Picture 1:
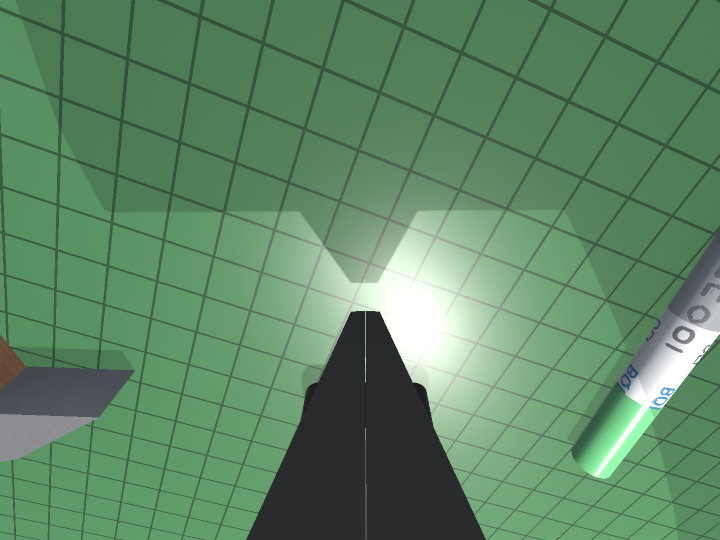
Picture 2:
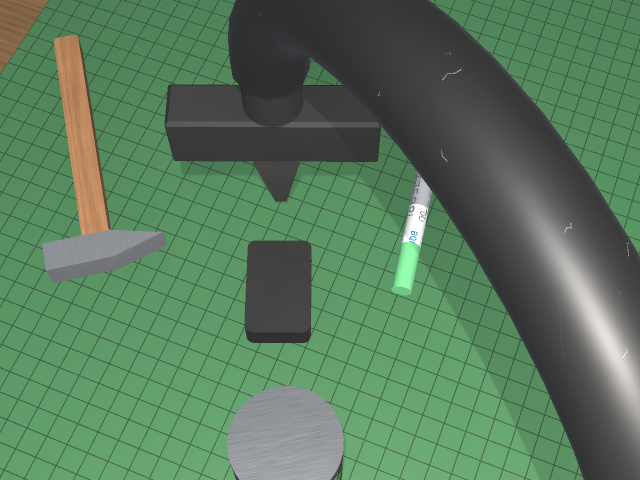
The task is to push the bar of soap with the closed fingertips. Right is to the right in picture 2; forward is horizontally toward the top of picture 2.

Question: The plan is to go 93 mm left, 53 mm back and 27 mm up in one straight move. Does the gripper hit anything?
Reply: No
